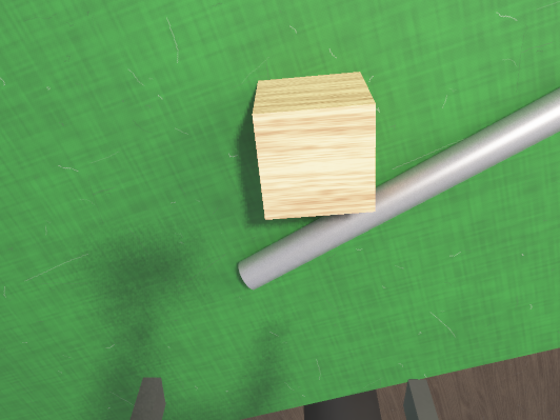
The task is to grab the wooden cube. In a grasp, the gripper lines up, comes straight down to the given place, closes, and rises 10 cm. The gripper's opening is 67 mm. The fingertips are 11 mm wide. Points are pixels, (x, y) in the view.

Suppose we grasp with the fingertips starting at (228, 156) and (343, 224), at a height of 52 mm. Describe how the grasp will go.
It slips out as the fingers close.
